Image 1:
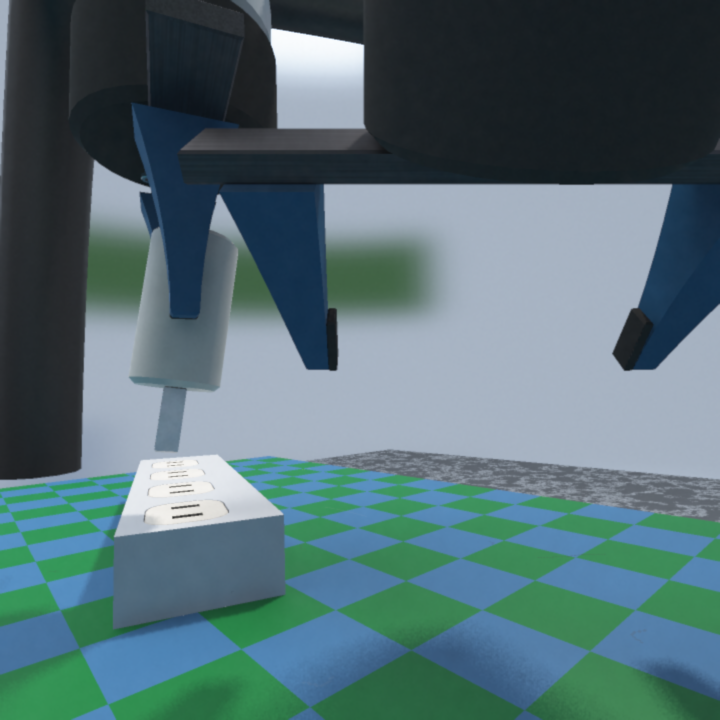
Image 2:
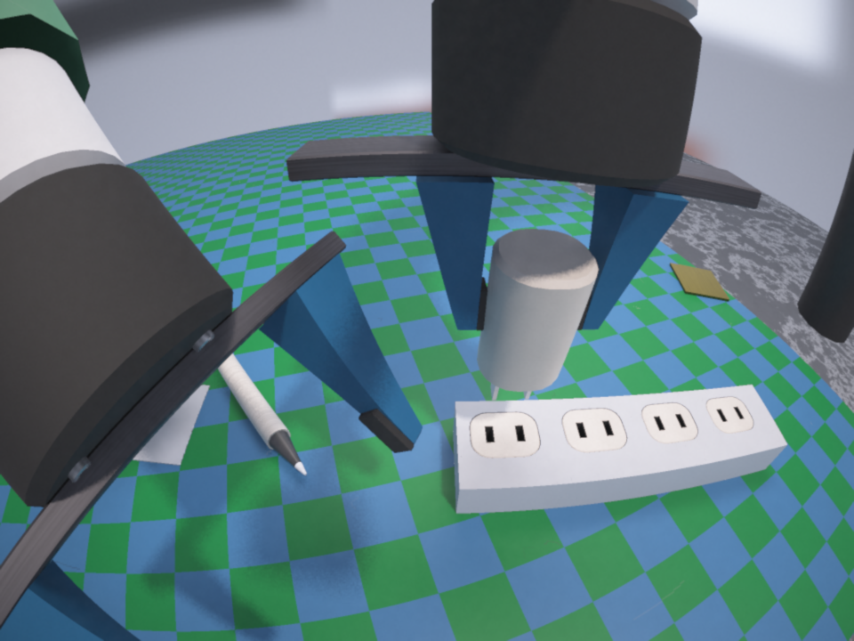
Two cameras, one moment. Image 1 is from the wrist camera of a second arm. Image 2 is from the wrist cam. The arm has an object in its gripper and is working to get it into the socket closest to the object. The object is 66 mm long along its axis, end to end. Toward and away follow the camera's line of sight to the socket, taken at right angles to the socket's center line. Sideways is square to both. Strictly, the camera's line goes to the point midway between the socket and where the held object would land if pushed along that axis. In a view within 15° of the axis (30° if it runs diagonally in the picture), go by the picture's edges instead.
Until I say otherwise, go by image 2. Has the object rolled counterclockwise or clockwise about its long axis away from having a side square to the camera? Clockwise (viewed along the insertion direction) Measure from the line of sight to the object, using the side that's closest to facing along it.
Counterclockwise
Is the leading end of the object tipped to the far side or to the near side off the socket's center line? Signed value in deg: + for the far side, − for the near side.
7.3
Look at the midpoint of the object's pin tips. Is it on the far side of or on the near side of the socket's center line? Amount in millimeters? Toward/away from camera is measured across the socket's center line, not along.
Far side, 5.6 mm
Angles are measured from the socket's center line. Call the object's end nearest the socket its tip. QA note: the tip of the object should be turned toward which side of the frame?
Right
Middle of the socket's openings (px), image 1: [186, 511]
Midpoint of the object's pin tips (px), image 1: [165, 450]
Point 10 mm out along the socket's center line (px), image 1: [186, 477]
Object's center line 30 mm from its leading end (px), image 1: [180, 352]
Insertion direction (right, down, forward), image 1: [0.03, 1.00, -0.08]
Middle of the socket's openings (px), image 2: [505, 433]
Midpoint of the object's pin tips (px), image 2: [509, 393]
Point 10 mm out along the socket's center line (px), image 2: [508, 418]
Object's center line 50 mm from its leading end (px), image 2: [536, 296]
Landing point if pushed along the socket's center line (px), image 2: [502, 422]
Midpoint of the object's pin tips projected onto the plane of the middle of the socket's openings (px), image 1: [165, 513]
